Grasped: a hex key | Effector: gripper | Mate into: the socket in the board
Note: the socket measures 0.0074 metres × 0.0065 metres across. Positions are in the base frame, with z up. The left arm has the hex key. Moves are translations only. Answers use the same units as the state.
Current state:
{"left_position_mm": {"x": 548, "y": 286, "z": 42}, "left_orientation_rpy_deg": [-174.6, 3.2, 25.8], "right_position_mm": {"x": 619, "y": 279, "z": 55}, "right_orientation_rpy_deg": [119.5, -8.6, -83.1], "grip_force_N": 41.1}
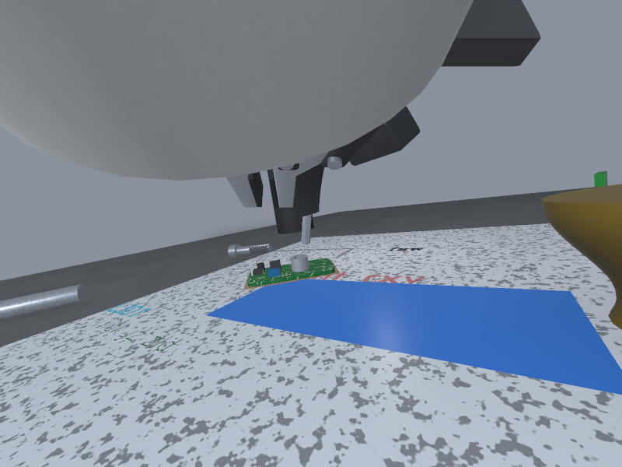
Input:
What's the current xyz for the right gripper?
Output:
{"x": 619, "y": 279, "z": 55}
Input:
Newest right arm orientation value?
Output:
[119.5, -8.6, -83.1]
